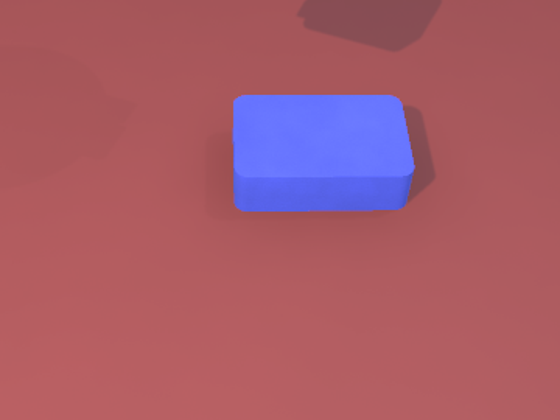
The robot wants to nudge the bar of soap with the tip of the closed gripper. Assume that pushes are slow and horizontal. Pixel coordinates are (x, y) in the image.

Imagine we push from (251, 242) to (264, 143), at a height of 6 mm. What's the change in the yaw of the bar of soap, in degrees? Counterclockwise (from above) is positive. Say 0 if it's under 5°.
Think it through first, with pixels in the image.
In the image, it goes mostly up.
The center of mass is at (319, 151). Projected to the push's height, it's at (318, 160).
The push's line passes left of the center of mass.
Pushing up, left of the center of mass, turns it clockwise.
Answer: -40
